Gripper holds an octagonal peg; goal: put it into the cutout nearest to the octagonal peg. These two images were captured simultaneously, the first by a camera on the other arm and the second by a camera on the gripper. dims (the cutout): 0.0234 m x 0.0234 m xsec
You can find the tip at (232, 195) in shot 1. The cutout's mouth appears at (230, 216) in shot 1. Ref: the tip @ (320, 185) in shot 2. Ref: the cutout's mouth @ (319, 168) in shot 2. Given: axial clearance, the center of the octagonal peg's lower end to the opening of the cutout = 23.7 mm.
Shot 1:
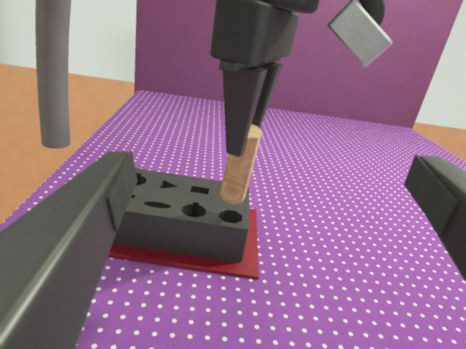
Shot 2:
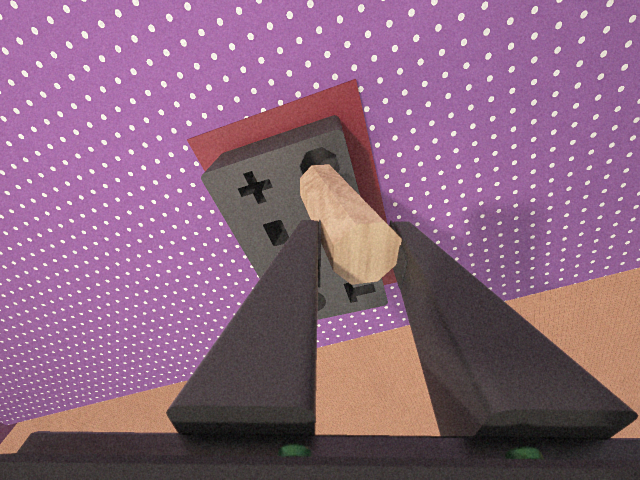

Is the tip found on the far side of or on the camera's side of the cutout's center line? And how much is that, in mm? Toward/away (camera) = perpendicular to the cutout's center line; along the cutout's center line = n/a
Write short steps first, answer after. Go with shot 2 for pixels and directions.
Shot 2: tip at (320, 185), cutout at (319, 168)
Shot 1: tip at (232, 195), cutout at (230, 216)
Let g be the gap along the axis, d the offset away from shot 2's camera, and s the offset to the right in shot 2
s ≈ 0.4 mm
In shot 2 it looks 9.6 mm out along the axis: 0.35 g + 0.94 d = 9.6
In shot 1 it looks 20.1 mm out along the axis: 0.85 g + 0.15 d - 0.51 s = 20.1
Solving: g = 23.6 mm, d = 1.4 mm
Answer: 1.4 mm to the far side

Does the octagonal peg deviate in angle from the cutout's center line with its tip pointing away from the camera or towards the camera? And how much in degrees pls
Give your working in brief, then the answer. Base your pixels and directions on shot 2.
Tip at (320, 185)
50 mm back along its center line: (345, 222)
If it were straight, that would be at (319, 234)
The difference has a component of 10.7 px towards the camera
At about 2.05 px/mm, that's 10.7 / 2.05 = 5.2 mm
Its tail end leans asin(5.2 / 50) = 6° that way, so its tip points away from the camera
Answer: 6° away
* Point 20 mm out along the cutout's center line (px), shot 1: (233, 199)
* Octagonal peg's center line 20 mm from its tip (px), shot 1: (236, 180)
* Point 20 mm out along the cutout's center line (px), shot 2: (319, 180)
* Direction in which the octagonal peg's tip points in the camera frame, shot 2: [-0.20, -0.47, 0.86]
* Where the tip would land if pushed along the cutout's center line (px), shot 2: (320, 170)
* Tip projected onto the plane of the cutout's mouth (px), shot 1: (229, 215)

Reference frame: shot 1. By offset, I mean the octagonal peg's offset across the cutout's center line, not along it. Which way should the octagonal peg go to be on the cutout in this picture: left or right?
right

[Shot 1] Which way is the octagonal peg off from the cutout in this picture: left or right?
left
